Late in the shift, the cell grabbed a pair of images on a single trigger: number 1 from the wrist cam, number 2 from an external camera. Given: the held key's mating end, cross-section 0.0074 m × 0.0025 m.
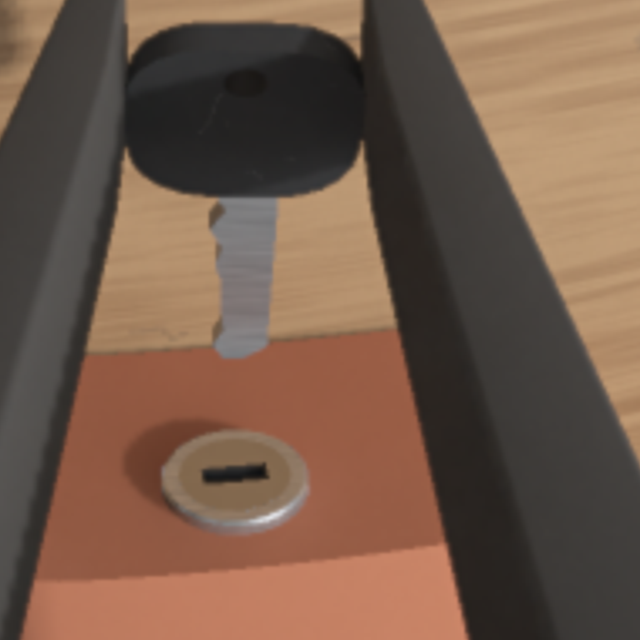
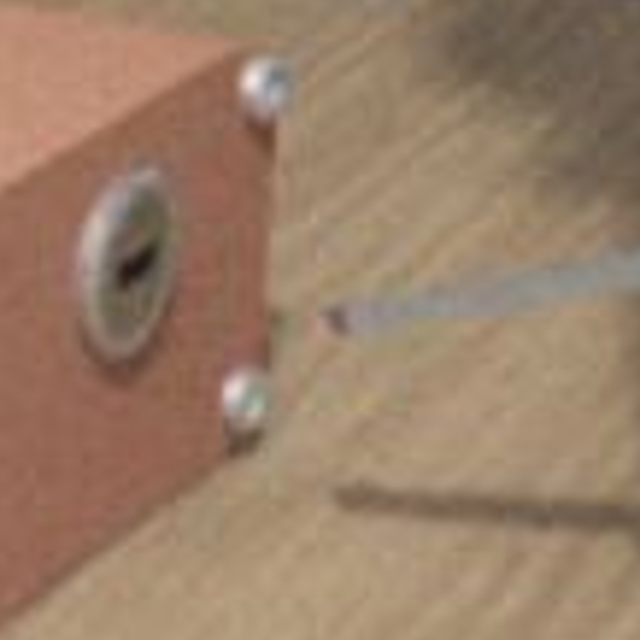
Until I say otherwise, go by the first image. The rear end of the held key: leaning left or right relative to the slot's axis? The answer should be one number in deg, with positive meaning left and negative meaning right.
-2
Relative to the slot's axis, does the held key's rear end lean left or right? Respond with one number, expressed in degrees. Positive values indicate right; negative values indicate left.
2
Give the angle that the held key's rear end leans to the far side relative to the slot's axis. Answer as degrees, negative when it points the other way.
-21
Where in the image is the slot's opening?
(234, 474)
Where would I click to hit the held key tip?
(233, 349)
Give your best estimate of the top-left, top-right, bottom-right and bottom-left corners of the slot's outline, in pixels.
(200, 469), (265, 463), (269, 479), (203, 485)
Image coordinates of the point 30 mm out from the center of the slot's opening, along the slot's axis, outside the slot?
(231, 282)
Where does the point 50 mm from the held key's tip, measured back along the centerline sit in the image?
(246, 70)
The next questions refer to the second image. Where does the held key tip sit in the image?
(335, 319)
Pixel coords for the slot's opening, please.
(136, 267)
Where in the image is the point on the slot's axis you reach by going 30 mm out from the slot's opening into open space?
(446, 333)
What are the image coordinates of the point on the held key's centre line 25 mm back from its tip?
(595, 275)
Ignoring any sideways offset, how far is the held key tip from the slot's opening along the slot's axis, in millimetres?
19.6 mm
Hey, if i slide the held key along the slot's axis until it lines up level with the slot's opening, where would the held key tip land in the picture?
(135, 276)
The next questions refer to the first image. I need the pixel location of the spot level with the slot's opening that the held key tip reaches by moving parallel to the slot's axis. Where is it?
(235, 469)
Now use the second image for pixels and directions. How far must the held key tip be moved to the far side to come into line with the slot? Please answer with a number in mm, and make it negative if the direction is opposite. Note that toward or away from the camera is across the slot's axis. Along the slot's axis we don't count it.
-0.2
